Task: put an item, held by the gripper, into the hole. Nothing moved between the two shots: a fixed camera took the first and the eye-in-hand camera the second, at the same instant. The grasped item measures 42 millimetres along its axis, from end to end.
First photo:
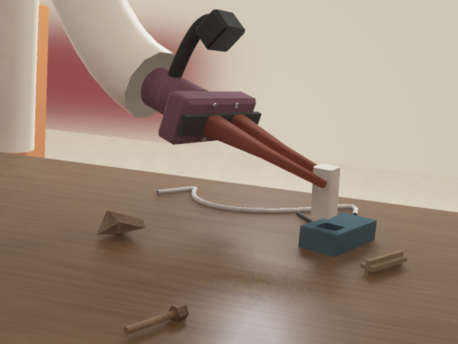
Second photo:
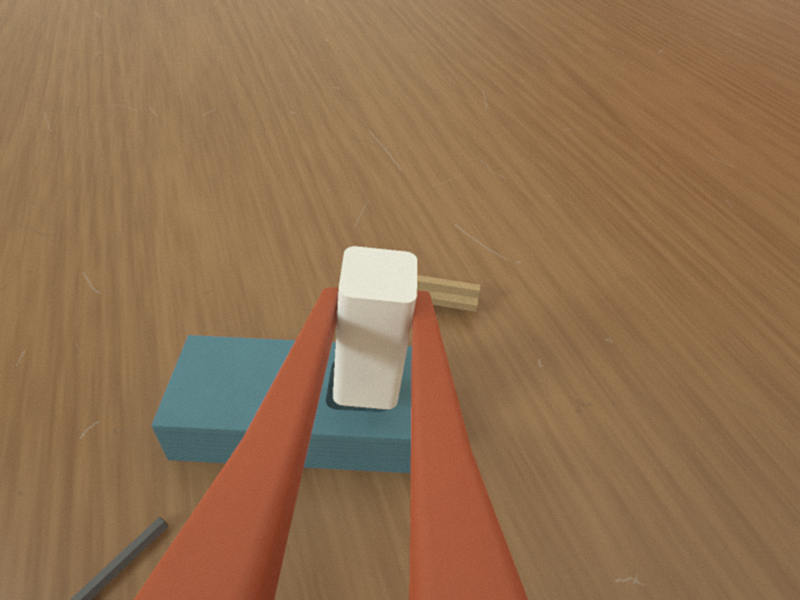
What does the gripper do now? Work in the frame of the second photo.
Swing the item's rear end 5° to the left, pivoting on its bottom. Shift the item 0.19 cm to the left and 0.63 cm further from the camera. Then push it straight in.
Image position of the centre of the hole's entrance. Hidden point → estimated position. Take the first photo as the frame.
(330, 226)
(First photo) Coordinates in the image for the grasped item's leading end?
(323, 214)
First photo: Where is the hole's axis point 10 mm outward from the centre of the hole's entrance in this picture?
(331, 215)
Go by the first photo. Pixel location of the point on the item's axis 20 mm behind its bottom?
(325, 192)
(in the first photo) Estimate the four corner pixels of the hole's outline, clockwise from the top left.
(314, 226), (325, 222), (346, 227), (335, 231)
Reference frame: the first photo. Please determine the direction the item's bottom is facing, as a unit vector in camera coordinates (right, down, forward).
[-0.03, 0.97, 0.25]
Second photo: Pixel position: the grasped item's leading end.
(367, 381)
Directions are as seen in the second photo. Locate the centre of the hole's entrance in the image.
(360, 384)
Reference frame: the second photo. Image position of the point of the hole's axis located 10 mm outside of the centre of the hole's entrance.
(359, 363)
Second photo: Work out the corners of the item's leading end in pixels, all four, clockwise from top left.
(338, 354), (399, 359), (397, 410), (332, 404)
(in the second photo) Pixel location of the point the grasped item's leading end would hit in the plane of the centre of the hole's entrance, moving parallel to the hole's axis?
(367, 400)
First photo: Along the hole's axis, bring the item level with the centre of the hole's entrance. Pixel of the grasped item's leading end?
(322, 225)
